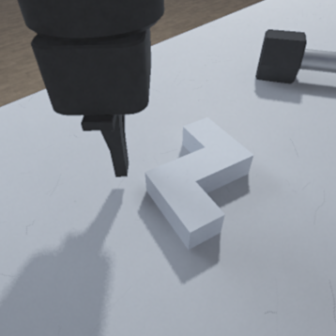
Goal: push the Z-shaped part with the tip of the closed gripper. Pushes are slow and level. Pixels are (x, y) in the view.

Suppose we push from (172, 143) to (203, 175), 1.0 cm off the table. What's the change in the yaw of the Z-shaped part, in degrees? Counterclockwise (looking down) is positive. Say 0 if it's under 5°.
0
